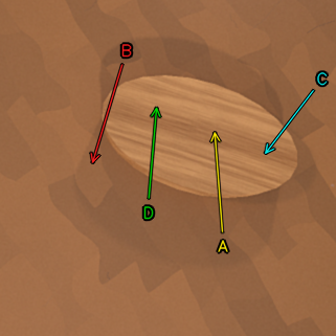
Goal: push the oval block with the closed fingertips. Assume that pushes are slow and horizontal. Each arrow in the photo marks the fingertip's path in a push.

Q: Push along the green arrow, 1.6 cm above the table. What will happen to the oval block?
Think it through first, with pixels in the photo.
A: The push goes from (148, 198) to (156, 108).
In the photo, it goes mostly up.
The center of mass is at (195, 137).
The push's line passes left of the center of mass.
Pushing up, left of the center of mass, turns it clockwise.
Answer: It slides, and turns clockwise by about 40° (seen from above).
